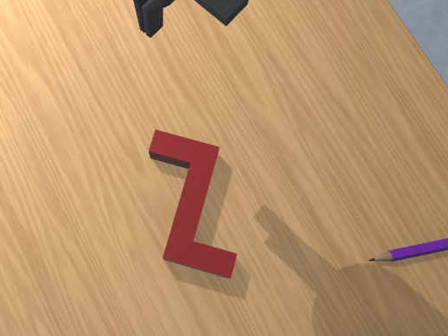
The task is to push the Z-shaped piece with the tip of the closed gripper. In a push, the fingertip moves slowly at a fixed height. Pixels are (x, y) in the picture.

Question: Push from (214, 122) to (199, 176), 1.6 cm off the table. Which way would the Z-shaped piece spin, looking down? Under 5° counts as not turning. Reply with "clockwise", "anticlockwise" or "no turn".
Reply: no turn
